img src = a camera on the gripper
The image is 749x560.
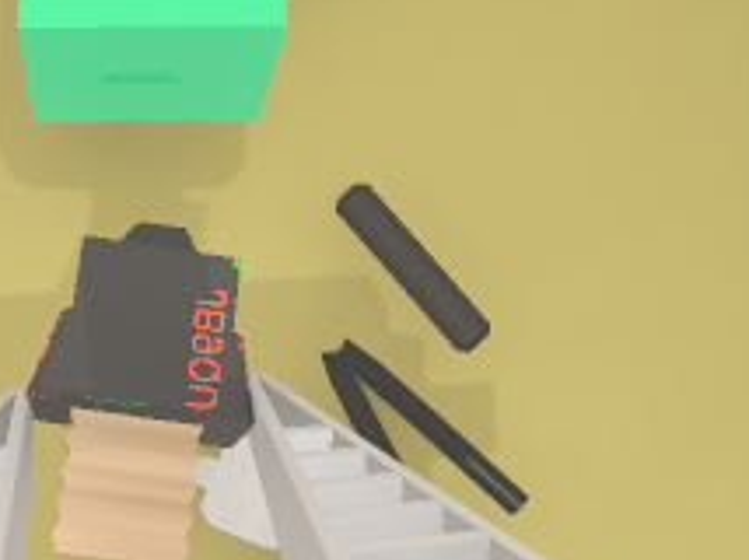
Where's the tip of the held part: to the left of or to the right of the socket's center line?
Right

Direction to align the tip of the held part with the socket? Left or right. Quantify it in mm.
Left, 3.1 mm

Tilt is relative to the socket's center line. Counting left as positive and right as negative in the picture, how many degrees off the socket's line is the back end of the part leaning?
9°

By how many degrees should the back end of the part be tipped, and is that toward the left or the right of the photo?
9°, toward the right.

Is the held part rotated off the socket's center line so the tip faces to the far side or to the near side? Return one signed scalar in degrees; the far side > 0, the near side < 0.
+4

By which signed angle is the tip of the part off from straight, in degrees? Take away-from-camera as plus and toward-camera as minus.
+4°

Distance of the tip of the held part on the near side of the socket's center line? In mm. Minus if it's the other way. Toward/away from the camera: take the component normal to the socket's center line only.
-0.3
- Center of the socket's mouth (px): [139, 78]
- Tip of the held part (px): [162, 228]
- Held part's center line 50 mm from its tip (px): [120, 536]
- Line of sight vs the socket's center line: 66°
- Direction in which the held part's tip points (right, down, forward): [0.13, -0.93, 0.35]
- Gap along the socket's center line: 26.4 mm
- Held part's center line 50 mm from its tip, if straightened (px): [171, 541]
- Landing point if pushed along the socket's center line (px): [157, 78]
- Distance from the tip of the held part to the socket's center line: 3.1 mm
